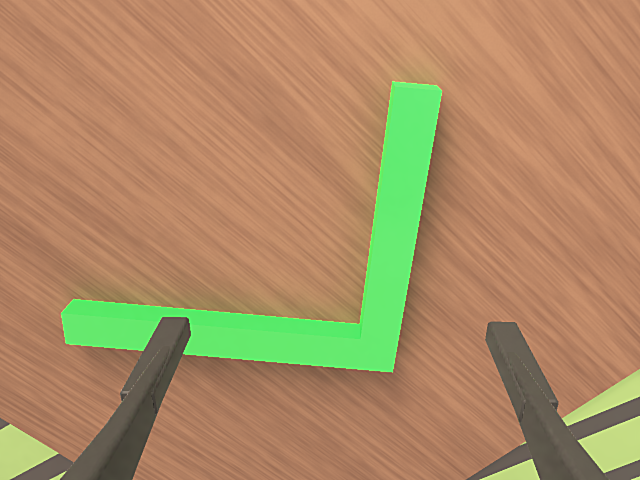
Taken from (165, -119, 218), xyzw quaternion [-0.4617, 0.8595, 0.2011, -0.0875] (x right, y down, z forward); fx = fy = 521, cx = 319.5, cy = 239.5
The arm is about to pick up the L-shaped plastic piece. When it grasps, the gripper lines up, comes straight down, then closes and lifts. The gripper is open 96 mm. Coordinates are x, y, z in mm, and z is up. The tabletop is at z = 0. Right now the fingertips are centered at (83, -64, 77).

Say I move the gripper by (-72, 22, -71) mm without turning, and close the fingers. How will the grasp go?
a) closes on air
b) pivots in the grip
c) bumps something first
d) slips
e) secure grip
d
